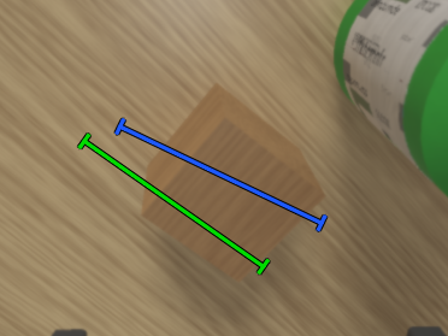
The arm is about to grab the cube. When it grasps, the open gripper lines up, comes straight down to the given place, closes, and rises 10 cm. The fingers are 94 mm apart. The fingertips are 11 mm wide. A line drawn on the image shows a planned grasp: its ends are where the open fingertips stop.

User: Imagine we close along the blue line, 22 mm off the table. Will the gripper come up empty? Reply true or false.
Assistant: false
